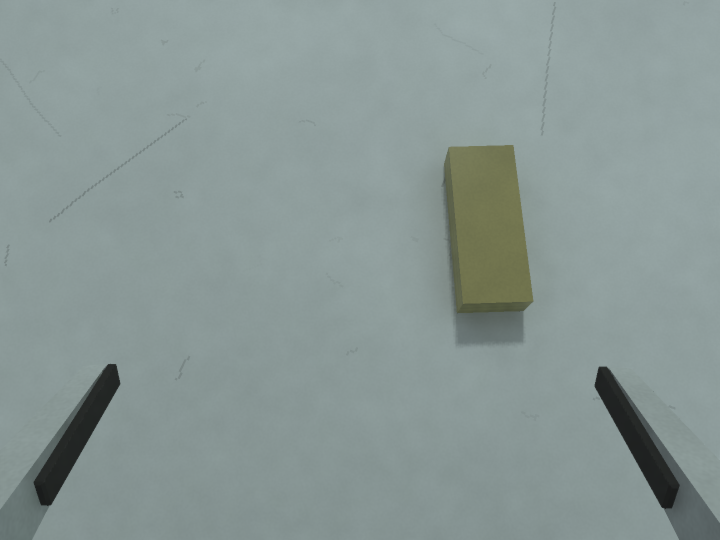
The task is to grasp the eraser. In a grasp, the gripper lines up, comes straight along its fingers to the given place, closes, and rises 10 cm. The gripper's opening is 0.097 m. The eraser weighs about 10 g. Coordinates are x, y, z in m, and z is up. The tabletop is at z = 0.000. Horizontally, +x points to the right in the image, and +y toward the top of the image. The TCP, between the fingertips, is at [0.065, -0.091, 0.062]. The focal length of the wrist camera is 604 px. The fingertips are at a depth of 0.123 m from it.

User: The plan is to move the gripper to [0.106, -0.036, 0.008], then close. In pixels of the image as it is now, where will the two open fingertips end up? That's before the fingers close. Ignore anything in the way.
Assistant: [334, 222] and [640, 224]

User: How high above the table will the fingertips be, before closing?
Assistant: 0.008 m

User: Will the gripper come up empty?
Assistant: No.

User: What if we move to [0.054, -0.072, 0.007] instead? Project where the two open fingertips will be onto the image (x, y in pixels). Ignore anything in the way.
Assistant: [159, 335] and [483, 336]

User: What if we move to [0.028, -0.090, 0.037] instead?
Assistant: [5, 382] and [405, 384]

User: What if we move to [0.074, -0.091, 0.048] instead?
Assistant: [181, 382] and [613, 384]
